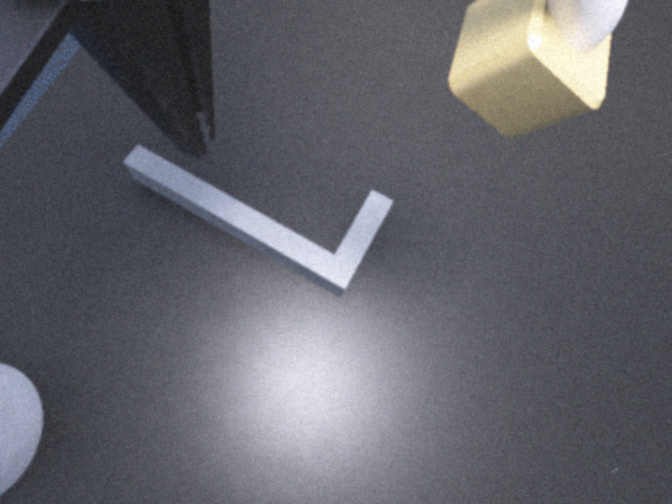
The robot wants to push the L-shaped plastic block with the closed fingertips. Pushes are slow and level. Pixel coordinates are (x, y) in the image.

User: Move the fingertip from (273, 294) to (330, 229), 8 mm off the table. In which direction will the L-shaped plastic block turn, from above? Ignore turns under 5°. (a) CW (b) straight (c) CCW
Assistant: c
